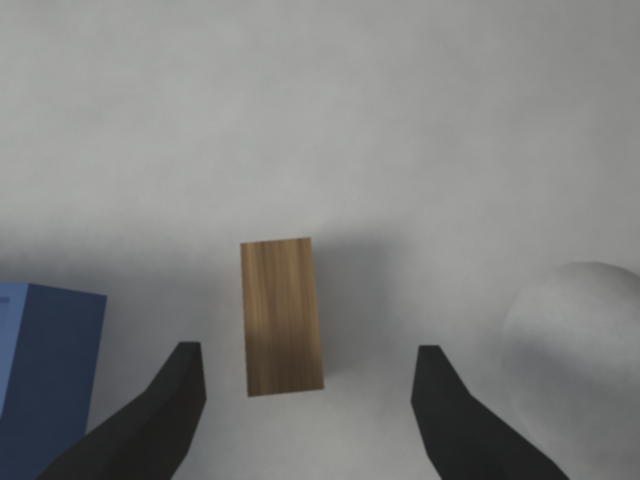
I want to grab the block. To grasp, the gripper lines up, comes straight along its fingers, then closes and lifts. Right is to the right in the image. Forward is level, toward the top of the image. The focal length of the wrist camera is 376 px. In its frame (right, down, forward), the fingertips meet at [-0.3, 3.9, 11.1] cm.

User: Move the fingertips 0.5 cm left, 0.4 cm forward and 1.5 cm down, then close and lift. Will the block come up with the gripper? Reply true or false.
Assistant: true
